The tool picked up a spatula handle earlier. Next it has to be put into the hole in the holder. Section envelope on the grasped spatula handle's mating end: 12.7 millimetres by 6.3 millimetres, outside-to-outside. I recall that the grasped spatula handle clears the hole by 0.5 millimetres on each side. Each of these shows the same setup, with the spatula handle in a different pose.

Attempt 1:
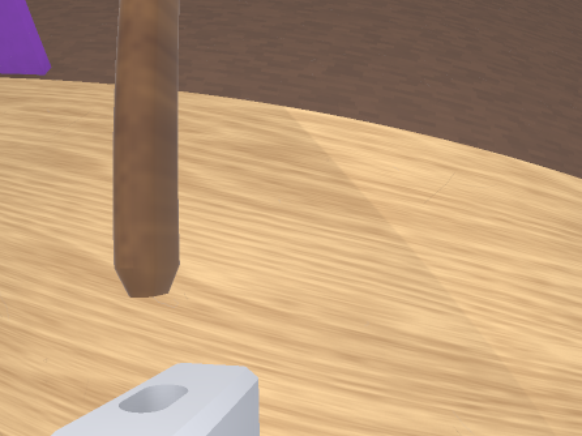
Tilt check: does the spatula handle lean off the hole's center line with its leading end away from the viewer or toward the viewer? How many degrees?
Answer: 0°
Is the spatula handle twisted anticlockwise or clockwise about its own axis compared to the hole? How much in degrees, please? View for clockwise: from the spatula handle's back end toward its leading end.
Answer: 0°
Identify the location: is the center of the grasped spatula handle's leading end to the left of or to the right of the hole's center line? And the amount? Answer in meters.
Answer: 0.0000 m
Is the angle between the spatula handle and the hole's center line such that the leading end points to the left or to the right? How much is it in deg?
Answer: 0°
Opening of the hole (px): [154, 397]
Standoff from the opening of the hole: 0.0150 m

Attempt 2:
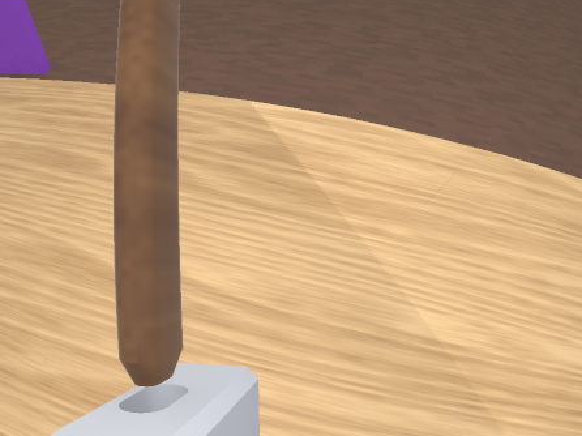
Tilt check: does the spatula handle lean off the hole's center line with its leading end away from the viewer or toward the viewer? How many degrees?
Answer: 0°
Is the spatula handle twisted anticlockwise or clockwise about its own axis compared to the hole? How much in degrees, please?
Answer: 0°
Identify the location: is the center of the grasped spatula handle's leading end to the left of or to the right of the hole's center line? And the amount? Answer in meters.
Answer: 0.0001 m right
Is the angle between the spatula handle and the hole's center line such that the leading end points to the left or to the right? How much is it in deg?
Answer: 0°
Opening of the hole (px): [154, 397]
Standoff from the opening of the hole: 0.0027 m

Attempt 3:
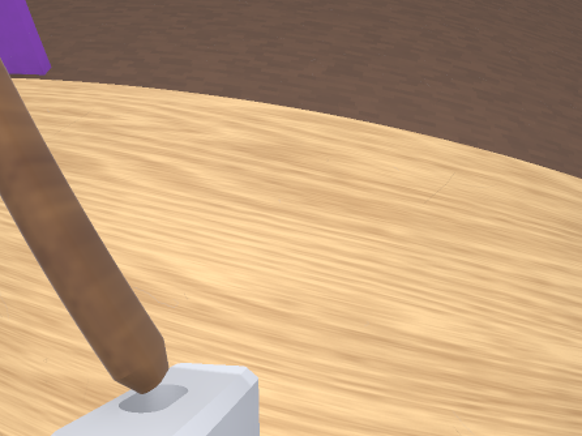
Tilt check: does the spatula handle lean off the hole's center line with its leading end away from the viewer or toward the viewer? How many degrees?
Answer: 0°
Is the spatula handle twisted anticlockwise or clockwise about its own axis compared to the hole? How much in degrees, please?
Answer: 7° anticlockwise
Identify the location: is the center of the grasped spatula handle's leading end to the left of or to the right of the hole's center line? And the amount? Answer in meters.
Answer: 0.0002 m right
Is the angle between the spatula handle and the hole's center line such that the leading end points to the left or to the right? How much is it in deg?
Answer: 30° right
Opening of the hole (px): [154, 397]
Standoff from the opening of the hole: 0.0025 m

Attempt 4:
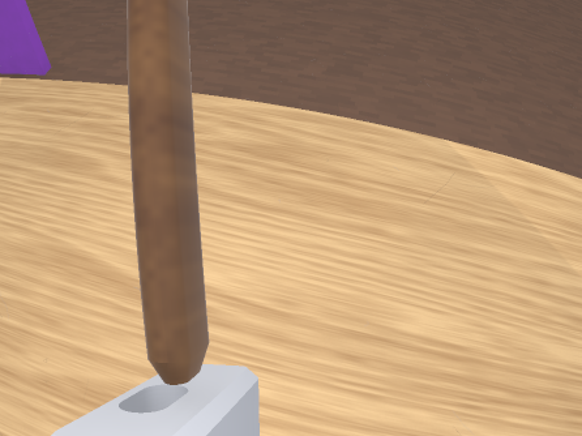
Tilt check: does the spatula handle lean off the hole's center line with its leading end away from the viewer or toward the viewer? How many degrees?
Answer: 3° away
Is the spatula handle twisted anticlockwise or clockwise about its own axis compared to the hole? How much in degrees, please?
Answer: 0°
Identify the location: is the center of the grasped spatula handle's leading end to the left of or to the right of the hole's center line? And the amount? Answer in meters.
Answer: 0.0042 m right
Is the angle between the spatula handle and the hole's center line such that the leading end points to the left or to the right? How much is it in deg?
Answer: 3° right
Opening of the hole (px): [154, 397]
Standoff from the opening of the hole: 0.0030 m

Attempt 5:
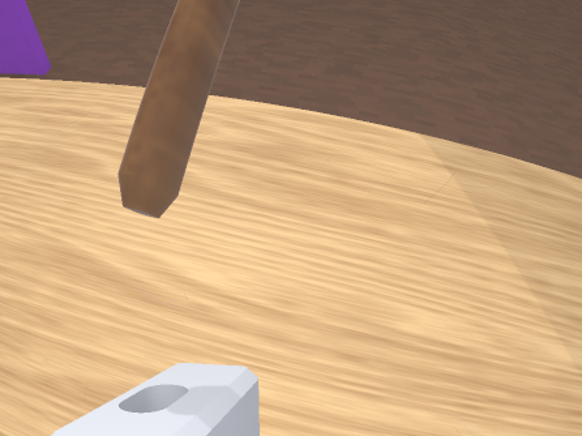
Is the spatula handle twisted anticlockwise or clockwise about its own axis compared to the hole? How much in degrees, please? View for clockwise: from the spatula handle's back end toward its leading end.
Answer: 2° anticlockwise
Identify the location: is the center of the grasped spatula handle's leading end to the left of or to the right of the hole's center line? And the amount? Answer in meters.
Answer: 0.0008 m left
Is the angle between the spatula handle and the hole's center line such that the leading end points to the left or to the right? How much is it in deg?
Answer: 17° left
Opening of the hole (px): [154, 397]
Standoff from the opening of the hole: 0.0266 m

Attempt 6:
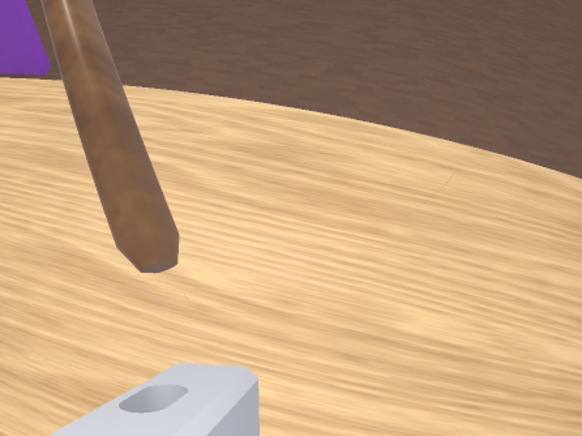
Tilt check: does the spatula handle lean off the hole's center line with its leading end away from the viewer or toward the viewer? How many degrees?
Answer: 15° toward
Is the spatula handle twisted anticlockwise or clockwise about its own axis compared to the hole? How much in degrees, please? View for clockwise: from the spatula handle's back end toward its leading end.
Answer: 0°
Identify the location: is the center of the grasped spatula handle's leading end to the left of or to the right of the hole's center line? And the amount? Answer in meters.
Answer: 0.0016 m right
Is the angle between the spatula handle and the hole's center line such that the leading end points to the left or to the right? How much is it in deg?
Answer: 19° right
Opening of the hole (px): [154, 397]
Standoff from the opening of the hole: 0.0188 m

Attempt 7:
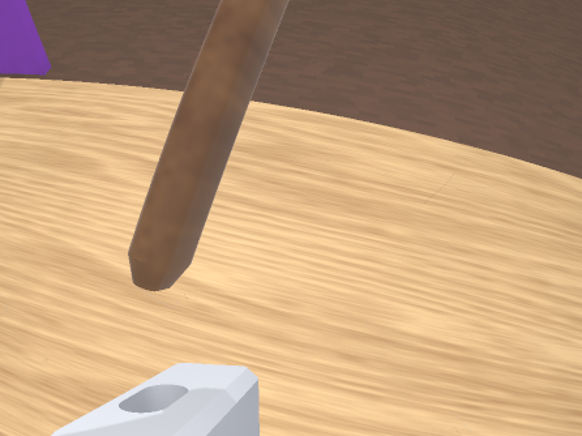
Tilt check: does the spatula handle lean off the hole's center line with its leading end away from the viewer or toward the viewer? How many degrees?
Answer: 12° away
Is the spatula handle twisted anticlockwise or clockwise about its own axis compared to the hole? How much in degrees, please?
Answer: 0°
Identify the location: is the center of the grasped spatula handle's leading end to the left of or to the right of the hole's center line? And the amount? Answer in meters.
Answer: 0.0004 m right
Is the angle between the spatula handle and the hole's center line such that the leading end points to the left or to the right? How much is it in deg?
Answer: 19° left
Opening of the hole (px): [154, 397]
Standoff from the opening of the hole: 0.0164 m

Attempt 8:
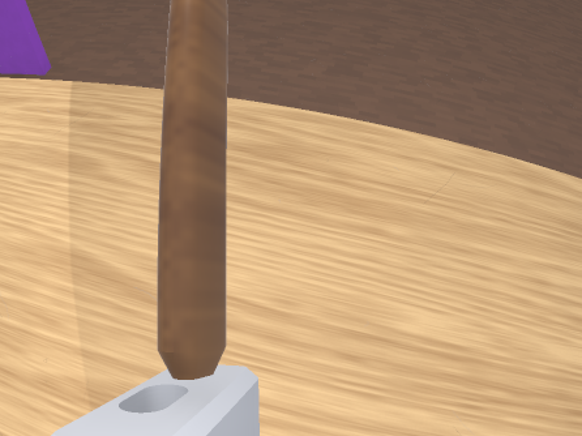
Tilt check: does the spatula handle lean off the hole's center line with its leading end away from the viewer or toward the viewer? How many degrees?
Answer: 6° toward
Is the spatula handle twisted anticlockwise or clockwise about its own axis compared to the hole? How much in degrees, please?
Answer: 11° clockwise
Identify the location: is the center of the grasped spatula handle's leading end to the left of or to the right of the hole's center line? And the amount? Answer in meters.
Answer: 0.0057 m right
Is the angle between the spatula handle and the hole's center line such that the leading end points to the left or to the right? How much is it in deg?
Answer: 2° left
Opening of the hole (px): [154, 397]
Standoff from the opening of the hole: 0.0032 m
